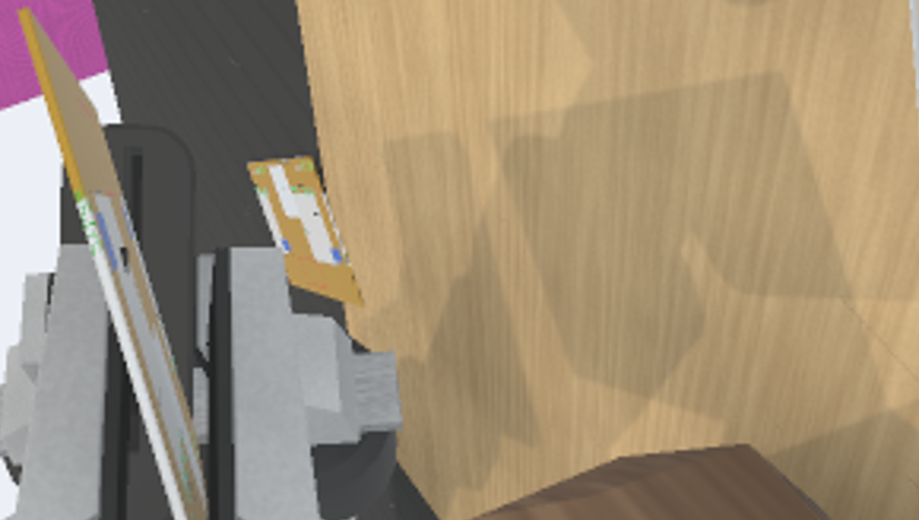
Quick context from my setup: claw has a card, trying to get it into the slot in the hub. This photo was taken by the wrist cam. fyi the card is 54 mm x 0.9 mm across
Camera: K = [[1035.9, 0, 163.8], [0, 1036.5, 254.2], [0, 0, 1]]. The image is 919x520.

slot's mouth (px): (132, 300)
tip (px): (143, 273)
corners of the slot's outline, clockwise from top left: (127, 146), (142, 146), (138, 452), (123, 452)
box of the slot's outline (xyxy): [123, 146, 142, 452]
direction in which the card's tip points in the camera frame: [-0.01, -0.05, 1.00]
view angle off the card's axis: 4.1°
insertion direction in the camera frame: [-0.01, -0.05, 1.00]

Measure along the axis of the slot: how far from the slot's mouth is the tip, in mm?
Hard to tell when looking along the axis: roughly 6 to 26 mm. A look from the side would help.
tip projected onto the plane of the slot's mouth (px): (145, 264)
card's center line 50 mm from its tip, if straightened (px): (138, 305)

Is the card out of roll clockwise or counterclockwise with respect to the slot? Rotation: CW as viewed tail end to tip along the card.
counterclockwise

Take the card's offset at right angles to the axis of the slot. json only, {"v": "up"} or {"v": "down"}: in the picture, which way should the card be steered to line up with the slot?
{"v": "down"}

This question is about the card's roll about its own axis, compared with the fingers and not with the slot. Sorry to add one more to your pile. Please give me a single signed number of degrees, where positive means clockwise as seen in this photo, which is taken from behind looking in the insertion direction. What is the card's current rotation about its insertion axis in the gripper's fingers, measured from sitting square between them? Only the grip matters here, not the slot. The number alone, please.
-17.8

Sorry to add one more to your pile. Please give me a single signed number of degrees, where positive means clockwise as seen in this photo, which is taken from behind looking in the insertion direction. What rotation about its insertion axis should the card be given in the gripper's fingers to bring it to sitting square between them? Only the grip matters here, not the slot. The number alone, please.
17.8

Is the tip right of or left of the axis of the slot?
right

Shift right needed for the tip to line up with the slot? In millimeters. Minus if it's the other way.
-2

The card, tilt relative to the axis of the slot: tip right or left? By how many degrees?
0.0°
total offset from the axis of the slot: 7 mm
